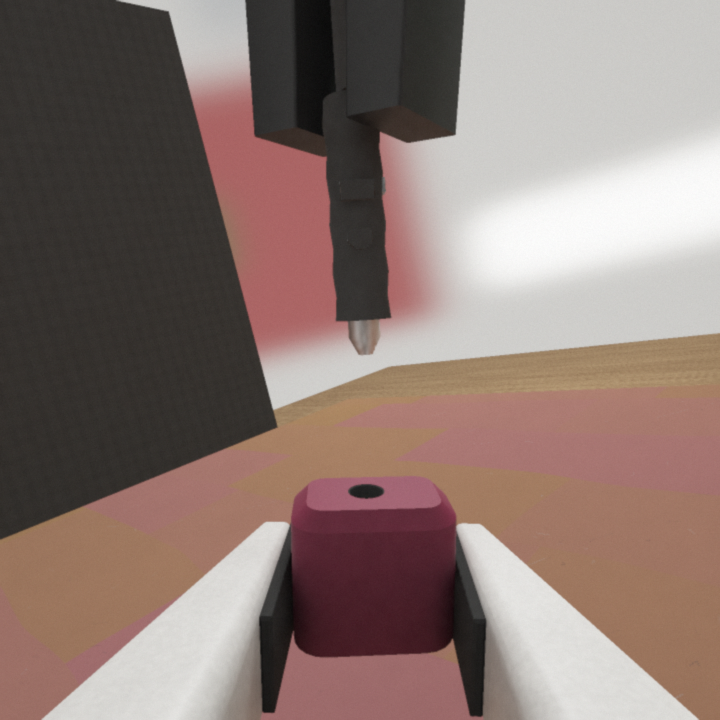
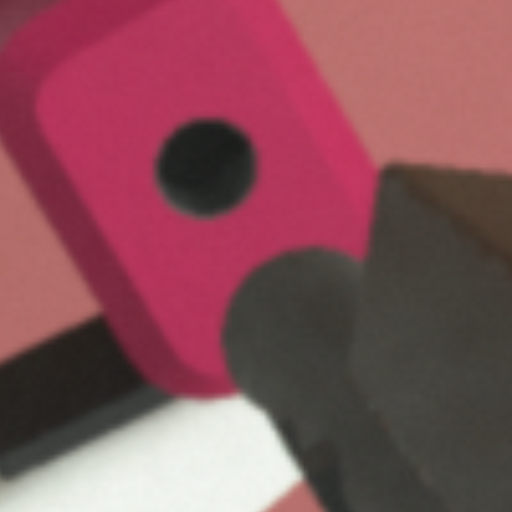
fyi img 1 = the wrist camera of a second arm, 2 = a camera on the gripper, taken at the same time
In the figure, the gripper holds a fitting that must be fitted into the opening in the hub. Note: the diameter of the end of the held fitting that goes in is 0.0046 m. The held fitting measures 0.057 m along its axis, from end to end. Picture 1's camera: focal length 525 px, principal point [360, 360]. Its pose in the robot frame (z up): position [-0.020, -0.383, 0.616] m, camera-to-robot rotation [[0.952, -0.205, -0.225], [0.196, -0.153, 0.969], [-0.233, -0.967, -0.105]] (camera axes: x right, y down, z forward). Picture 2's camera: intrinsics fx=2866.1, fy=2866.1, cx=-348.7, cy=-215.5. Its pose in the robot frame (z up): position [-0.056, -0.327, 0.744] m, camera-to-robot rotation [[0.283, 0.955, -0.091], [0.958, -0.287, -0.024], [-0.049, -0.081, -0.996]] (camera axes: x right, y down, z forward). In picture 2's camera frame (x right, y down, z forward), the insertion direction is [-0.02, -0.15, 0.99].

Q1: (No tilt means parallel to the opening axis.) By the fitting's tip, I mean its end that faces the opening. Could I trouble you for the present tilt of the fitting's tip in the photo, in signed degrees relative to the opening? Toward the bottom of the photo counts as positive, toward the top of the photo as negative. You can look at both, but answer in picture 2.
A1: +5°

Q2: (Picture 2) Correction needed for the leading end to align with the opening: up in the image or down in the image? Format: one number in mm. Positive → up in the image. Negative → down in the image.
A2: 0.5

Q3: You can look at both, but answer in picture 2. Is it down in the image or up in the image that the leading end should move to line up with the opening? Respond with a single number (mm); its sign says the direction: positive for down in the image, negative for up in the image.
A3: -0.5

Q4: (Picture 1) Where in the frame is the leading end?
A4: [365, 354]

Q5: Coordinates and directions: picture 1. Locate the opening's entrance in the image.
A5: [366, 491]

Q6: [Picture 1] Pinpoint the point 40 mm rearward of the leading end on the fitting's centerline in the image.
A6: [347, 67]

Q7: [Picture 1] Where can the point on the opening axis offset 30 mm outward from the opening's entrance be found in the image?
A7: [366, 295]

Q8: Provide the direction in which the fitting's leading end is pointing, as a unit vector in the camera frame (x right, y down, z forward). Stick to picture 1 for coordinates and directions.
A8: [0.06, 0.99, 0.10]

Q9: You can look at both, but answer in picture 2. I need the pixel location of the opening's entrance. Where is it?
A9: [206, 168]

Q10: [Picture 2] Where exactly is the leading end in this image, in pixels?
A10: [281, 307]

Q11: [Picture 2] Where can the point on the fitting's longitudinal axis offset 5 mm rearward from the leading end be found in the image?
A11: [310, 335]

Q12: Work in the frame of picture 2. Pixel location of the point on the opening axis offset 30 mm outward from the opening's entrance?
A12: [352, 361]

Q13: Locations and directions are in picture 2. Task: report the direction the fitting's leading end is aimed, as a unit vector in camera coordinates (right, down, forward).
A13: [-0.04, -0.07, 1.00]

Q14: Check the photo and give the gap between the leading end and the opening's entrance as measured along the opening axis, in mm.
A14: 21.5 mm

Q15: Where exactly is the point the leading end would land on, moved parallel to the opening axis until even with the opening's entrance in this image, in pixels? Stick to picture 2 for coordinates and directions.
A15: [187, 176]

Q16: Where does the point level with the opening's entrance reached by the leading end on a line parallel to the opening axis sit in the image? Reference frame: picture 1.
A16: [365, 494]
